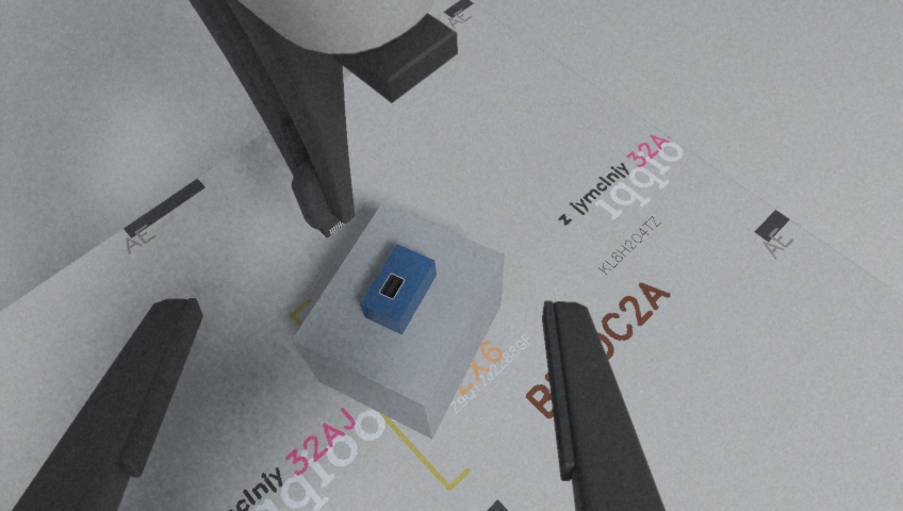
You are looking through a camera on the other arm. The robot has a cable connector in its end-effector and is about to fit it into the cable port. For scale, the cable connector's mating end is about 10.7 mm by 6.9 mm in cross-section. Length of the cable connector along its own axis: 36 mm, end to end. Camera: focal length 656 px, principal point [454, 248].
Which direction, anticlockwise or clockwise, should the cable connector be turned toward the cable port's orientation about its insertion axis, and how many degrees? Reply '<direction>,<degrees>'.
anticlockwise,18
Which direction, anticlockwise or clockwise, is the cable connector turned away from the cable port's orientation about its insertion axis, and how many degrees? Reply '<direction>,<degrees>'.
clockwise,18
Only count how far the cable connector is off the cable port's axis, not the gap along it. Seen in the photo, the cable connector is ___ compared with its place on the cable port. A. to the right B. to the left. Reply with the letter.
B
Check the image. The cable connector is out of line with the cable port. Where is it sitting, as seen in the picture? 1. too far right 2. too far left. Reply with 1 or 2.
2
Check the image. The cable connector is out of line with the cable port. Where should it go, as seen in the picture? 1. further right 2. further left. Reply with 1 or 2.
1
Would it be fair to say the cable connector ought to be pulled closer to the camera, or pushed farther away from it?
pushed
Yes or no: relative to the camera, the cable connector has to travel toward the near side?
No
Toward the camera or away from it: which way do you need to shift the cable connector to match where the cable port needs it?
Away
